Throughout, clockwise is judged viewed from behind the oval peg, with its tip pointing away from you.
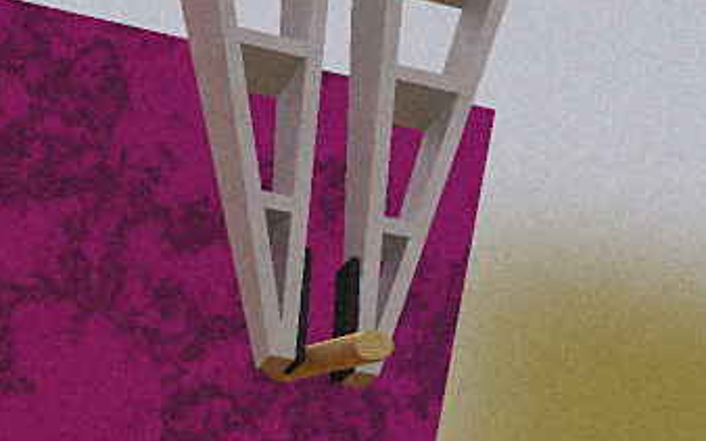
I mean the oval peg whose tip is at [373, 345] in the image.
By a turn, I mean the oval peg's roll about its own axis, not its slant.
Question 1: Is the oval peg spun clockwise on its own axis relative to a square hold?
Yes

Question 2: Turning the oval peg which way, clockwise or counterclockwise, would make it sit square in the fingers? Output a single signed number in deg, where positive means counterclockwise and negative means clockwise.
+12
